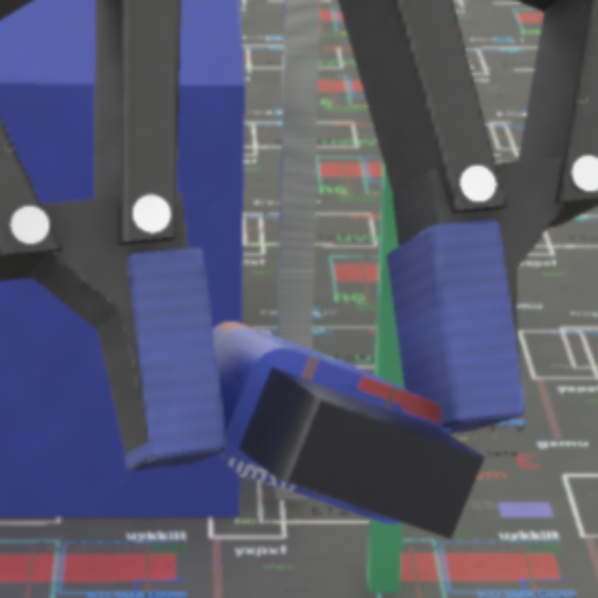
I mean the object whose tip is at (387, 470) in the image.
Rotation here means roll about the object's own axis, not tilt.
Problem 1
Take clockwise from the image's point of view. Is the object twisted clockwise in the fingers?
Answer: Yes
